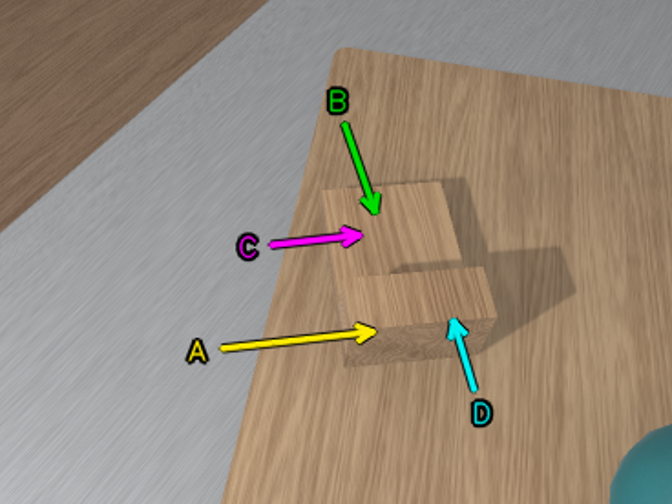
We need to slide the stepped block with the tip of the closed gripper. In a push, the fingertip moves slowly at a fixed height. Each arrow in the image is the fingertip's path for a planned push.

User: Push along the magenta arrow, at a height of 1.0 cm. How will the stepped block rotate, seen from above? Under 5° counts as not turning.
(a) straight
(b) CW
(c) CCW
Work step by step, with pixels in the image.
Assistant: The push goes from [272, 244] to [358, 235].
In the image, it goes mostly right.
The center of mass is at [401, 281].
The push's line passes above the center of mass.
Pushing right, above the center of mass, turns it clockwise.
Answer: b
